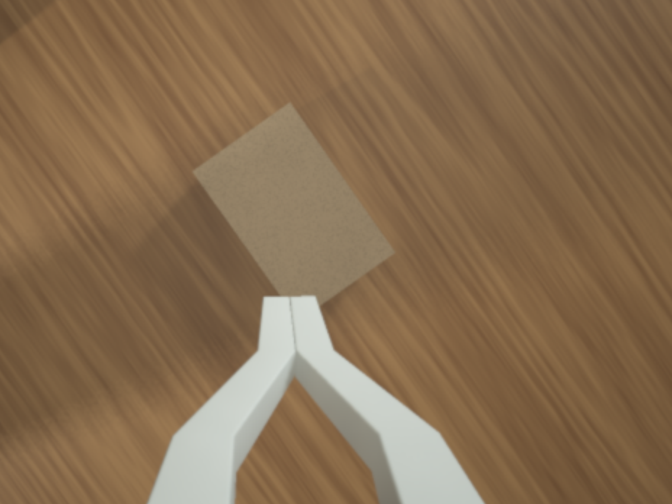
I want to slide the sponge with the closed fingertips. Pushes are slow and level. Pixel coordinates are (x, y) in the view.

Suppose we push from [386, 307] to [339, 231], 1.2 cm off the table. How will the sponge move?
It slides, and turns counterclockwise by about 10° (seen from above).
